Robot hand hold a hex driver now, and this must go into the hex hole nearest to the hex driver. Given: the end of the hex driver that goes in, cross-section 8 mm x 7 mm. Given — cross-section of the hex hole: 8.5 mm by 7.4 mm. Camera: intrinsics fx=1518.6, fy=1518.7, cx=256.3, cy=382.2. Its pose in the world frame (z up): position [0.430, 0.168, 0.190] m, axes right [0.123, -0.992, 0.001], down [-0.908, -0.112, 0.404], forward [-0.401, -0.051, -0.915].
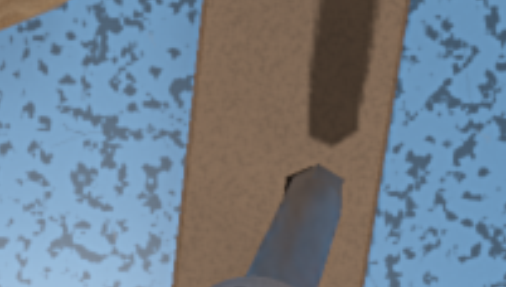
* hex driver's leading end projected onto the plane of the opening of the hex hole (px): (315, 169)
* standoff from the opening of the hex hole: 11.3 mm

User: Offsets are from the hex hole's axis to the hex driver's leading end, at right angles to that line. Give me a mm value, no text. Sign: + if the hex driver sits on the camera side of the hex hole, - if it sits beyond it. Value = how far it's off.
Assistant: 3.5

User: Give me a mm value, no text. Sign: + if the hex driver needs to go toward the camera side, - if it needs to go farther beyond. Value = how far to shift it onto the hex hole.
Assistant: -3.5
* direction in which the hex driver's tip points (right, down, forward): [0.12, -0.34, 0.93]
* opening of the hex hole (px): (309, 193)

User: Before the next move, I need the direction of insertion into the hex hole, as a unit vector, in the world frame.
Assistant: [0.00, 0.00, -1.00]

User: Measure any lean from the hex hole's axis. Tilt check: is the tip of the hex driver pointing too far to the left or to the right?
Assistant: right

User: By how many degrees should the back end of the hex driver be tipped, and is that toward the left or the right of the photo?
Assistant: 6.6°, toward the right.

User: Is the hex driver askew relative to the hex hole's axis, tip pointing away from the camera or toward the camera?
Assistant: away

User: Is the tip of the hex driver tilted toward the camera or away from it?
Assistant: away

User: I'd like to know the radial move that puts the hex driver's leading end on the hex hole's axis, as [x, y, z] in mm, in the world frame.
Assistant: [-3.7, 0.4, 0.0]

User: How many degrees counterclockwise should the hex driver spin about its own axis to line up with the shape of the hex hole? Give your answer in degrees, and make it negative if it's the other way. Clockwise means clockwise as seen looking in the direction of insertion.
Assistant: -7.1

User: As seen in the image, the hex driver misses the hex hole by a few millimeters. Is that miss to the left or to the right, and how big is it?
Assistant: To the right, 1.3 mm

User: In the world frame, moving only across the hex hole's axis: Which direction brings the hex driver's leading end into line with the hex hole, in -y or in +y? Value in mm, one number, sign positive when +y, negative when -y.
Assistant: 0.4
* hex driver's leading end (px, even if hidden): (318, 191)
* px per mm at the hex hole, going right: 6.8
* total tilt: 8.3°
